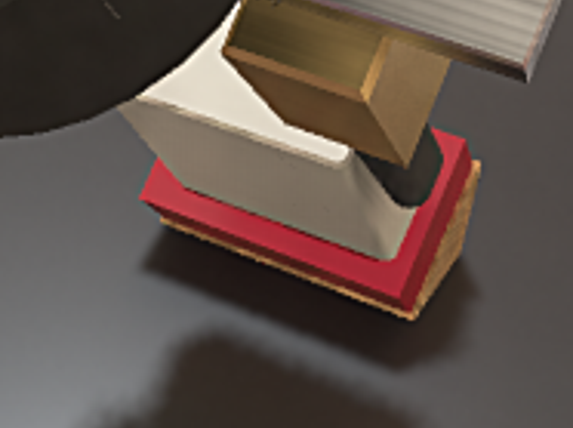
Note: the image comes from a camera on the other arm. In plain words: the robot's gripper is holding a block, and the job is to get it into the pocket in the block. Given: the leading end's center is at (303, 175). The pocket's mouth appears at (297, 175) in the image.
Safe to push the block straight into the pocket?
No. Tilt the block's tail end 5 degrees toward the bottom of the picture, pivoting on its leading end. Shift the block 5.7 mm left and 6.1 mm toward the top of the picture. Then slide it straight in.
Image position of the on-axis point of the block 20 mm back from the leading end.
(284, 142)
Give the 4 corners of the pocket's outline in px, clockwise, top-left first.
(217, 91), (425, 164), (383, 265), (175, 186)
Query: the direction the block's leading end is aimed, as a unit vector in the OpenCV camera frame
[0.25, 0.28, 0.93]
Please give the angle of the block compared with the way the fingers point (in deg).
9
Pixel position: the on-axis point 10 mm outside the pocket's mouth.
(288, 164)
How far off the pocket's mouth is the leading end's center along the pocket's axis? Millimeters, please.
19.3 mm
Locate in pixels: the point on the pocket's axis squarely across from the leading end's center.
(279, 152)
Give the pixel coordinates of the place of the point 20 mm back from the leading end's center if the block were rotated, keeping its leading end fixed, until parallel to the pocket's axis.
(284, 149)
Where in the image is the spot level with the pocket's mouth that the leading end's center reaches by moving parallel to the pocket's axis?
(320, 197)
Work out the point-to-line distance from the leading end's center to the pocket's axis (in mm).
8.4
